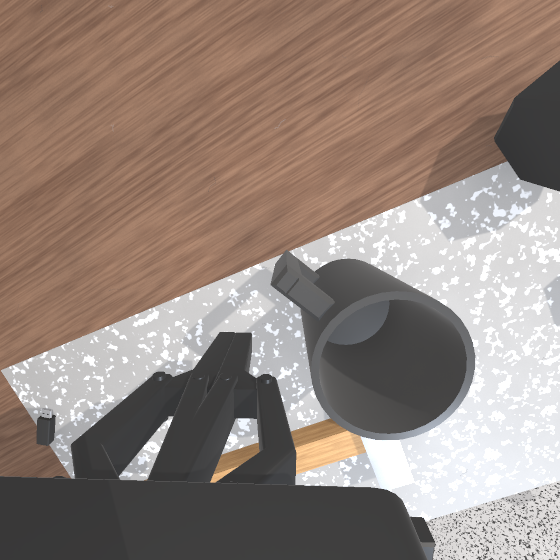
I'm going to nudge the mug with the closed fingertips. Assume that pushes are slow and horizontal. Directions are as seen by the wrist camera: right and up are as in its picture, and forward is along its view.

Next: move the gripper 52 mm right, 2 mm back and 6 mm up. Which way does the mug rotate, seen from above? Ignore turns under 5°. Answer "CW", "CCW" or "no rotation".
no rotation

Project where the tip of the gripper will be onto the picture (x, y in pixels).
(330, 333)
